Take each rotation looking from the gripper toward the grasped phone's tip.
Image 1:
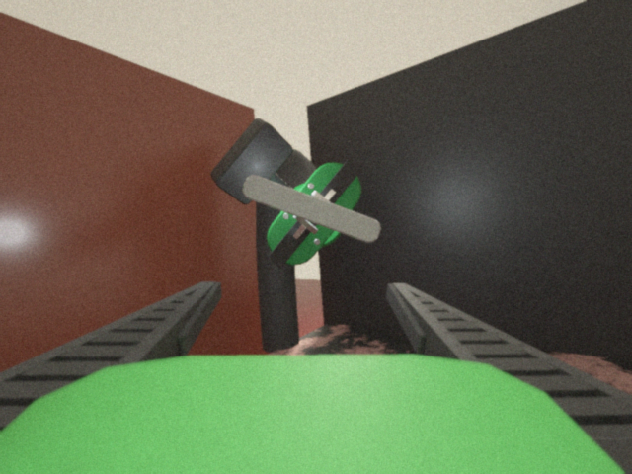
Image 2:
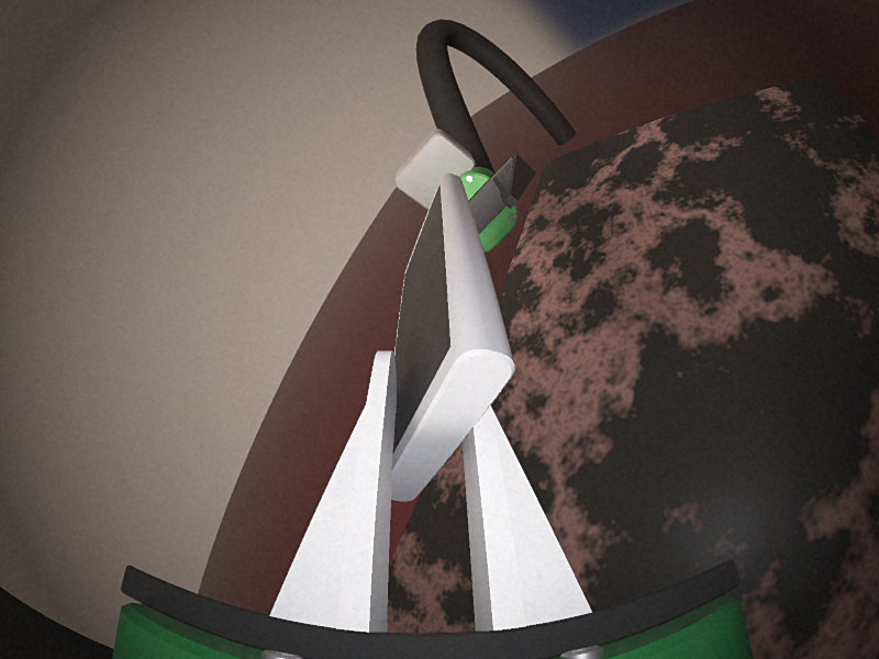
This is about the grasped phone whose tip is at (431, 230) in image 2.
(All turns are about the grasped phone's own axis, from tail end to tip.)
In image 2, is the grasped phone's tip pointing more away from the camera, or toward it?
Away

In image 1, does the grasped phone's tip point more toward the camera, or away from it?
Toward

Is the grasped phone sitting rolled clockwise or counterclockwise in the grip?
Clockwise

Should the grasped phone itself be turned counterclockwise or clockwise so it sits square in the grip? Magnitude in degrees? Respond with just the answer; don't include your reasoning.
Counterclockwise, 19 deg
